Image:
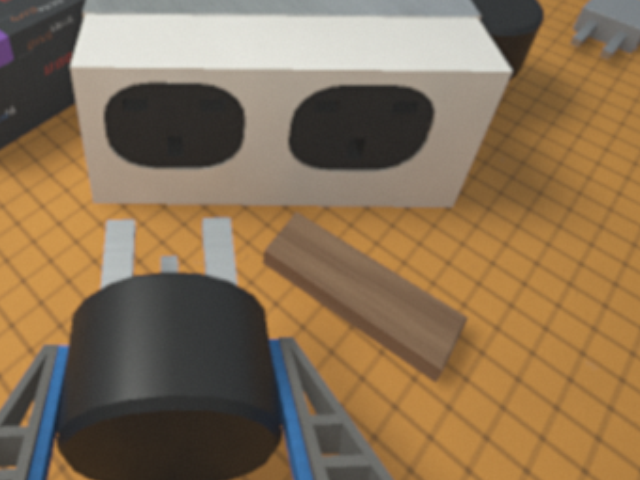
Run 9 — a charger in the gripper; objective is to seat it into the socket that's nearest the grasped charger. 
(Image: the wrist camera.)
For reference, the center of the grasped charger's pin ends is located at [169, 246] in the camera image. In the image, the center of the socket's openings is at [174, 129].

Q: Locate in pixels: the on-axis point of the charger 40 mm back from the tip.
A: [170, 431]
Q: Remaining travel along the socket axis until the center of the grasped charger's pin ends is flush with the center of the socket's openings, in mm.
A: 38.5 mm
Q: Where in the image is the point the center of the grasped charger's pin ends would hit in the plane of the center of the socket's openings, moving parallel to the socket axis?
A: [175, 132]
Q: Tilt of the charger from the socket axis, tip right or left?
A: Left
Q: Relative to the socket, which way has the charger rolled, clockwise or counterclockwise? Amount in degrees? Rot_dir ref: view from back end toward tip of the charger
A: Clockwise, 1°
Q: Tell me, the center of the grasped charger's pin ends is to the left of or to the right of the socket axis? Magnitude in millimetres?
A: Right, 0.3 mm
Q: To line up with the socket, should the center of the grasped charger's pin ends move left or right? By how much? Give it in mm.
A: Left, 0.3 mm
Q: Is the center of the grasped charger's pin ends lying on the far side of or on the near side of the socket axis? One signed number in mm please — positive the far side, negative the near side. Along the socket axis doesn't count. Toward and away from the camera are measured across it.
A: 1.6
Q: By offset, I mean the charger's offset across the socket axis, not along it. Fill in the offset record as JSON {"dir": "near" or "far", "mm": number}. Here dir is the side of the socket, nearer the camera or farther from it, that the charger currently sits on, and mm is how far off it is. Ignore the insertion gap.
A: {"dir": "far", "mm": 1.6}
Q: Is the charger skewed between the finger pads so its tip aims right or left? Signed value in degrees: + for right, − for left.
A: 0
